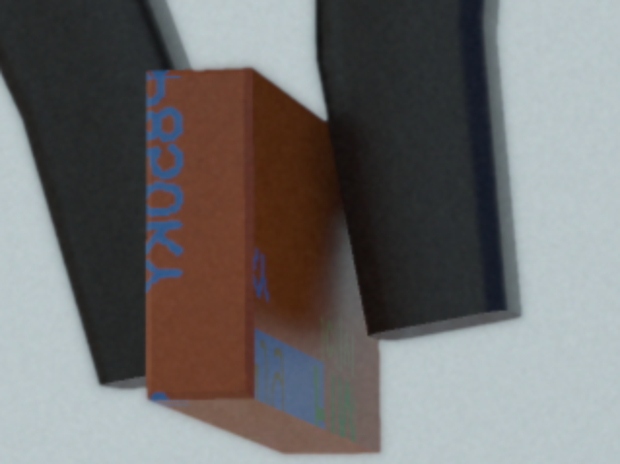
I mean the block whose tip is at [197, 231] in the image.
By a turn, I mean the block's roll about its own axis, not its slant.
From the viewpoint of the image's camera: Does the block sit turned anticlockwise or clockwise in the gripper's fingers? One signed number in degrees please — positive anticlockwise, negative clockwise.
-10

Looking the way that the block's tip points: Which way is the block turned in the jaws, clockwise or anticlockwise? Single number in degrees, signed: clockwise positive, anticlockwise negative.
-10

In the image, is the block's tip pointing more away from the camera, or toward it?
Toward

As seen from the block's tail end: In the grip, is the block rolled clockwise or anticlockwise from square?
Anticlockwise
